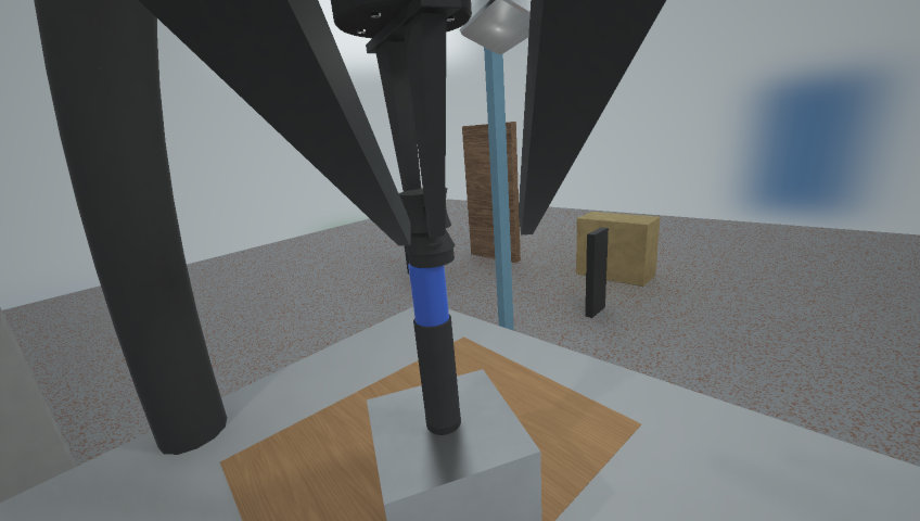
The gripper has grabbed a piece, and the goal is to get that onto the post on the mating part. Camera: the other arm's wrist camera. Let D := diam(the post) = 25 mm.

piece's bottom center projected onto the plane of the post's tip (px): x=432, y=261
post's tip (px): x=426, y=263

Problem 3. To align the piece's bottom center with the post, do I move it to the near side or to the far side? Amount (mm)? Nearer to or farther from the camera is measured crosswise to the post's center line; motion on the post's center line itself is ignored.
Unclear from this view: probably between 9.0 mm to the near side and 1.0 mm to the far side. A closer look or another angle would help.

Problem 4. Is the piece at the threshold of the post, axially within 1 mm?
yes
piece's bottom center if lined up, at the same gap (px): x=426, y=262

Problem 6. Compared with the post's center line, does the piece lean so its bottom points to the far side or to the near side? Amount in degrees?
1 degree to the near side
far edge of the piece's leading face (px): x=431, y=254
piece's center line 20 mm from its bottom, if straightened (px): x=429, y=233
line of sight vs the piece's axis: 73 degrees
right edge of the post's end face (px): x=443, y=261

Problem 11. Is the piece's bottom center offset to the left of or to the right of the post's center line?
right
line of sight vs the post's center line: 72 degrees
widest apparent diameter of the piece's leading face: 45 px
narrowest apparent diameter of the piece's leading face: 13 px
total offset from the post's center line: 4.7 mm
